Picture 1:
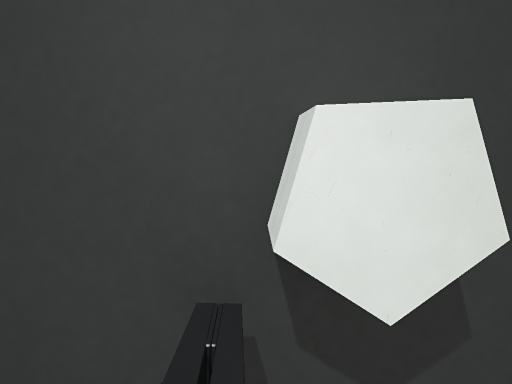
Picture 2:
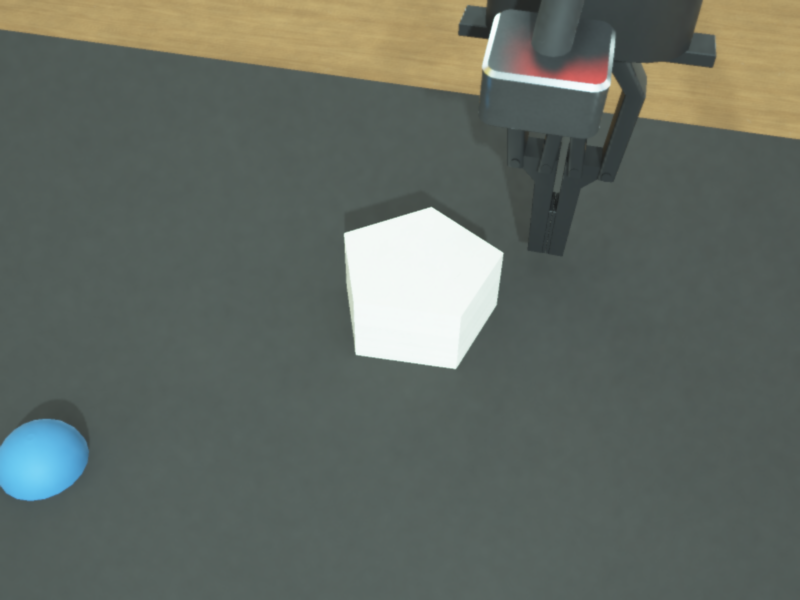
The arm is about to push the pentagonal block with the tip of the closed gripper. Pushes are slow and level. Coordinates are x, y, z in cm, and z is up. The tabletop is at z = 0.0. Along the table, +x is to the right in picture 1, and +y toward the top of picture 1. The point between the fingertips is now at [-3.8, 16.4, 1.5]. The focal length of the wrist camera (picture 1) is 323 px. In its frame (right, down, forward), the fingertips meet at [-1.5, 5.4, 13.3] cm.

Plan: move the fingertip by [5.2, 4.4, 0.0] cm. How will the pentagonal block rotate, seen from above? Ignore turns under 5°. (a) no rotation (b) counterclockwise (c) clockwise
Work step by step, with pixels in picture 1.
The push goes from [218, 322] to [348, 216].
In picture 1, it goes mostly right.
The center of mass is at [372, 198].
The push's line passes through the center of mass.
Pushing right, through the center of mass, slides it with almost no turn.
Answer: a
